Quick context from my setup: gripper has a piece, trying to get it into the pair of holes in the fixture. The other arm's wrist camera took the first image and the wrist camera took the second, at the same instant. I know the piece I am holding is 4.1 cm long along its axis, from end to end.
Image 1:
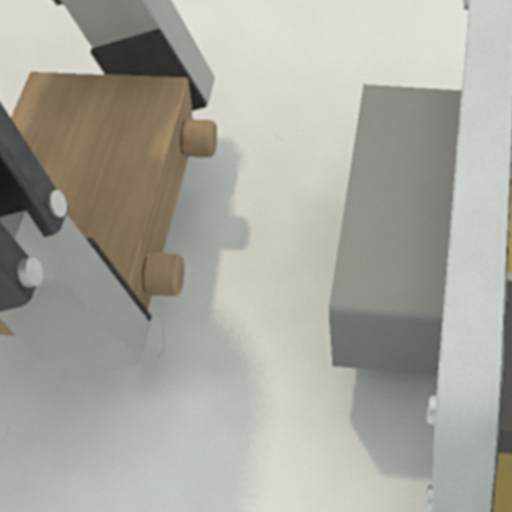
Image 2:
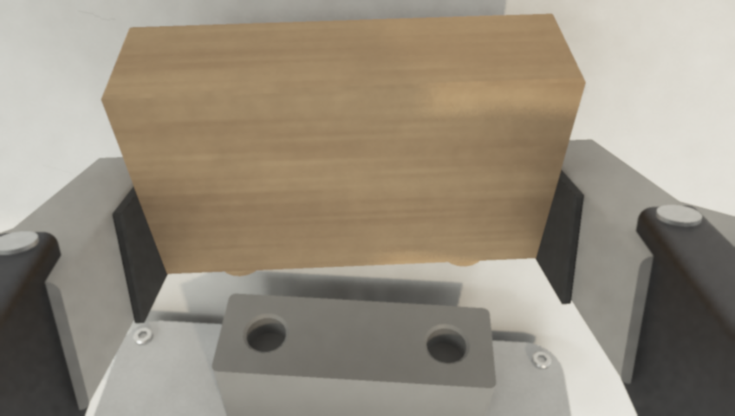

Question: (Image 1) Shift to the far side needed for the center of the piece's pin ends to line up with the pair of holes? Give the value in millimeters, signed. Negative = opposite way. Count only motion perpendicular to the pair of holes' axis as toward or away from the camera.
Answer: 2.2
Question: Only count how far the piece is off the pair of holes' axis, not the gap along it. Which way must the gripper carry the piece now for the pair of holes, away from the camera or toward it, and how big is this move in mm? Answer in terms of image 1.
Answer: Away from the camera, 2.2 mm.
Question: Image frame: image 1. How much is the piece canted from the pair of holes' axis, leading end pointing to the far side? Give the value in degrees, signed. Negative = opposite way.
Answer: 1
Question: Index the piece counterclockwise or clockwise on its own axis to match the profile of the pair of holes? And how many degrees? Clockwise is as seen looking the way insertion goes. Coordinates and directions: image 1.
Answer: 6 degrees clockwise
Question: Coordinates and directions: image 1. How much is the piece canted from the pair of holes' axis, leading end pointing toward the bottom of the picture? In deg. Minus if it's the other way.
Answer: -1
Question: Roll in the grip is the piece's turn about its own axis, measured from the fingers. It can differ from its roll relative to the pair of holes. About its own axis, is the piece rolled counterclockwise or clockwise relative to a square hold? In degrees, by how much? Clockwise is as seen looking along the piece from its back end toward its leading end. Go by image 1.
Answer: 0 degrees
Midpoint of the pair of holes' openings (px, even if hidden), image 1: x=348, y=218
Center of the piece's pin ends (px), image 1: x=198, y=203
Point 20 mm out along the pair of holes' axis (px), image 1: x=250, y=211
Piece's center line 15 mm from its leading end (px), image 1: x=125, y=199
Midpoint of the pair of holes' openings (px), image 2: x=356, y=338
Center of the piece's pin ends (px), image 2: x=352, y=255
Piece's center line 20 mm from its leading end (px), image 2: x=349, y=172
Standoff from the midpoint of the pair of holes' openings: 30.3 mm
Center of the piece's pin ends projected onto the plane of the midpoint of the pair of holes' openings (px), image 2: x=351, y=347
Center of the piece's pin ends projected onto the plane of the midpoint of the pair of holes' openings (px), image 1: x=348, y=214
